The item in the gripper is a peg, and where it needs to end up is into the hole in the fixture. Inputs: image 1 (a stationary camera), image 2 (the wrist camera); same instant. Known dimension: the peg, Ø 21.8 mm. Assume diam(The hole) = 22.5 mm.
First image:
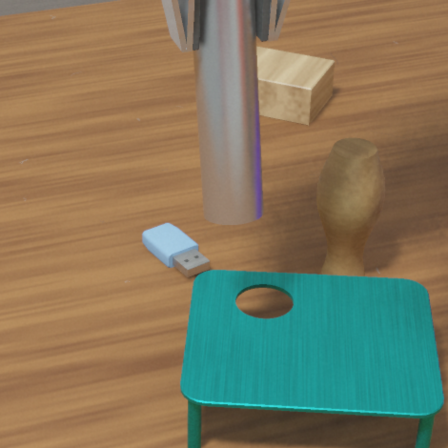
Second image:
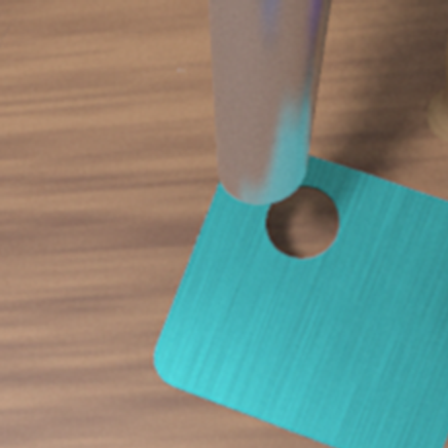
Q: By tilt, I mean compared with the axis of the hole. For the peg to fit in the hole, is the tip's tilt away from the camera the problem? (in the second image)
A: No
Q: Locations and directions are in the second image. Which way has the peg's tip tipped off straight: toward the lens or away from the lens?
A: Toward the lens, by 11°.
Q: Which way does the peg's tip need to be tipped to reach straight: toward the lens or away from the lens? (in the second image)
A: Away from the lens, by 11°.
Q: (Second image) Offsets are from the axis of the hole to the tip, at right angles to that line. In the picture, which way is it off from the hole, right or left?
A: left
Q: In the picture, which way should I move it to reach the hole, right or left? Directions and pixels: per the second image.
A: right
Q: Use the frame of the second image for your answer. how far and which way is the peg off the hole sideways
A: 13.6 mm left
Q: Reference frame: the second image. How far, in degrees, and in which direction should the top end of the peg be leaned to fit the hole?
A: 3° to the right
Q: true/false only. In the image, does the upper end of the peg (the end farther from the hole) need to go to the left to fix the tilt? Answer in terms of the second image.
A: false
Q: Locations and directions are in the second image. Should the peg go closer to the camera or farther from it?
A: Farther
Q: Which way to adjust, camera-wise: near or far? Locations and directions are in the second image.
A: Far.
